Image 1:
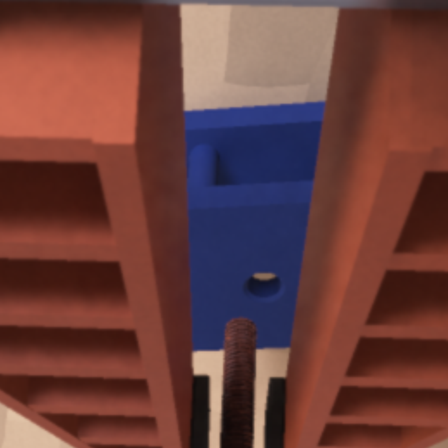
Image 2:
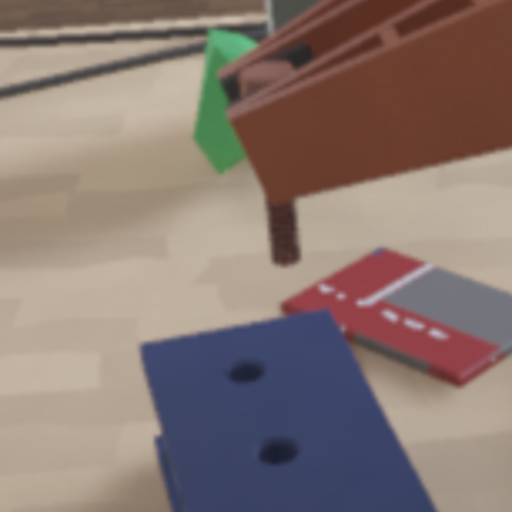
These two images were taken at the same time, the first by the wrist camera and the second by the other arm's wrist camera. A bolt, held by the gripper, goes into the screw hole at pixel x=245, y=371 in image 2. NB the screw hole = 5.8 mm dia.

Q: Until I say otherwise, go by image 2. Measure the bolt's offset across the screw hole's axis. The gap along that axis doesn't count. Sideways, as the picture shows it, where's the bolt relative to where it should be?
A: Too far right
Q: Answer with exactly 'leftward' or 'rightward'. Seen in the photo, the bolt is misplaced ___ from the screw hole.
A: rightward
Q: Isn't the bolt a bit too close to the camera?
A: No
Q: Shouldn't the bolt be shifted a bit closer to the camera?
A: Yes
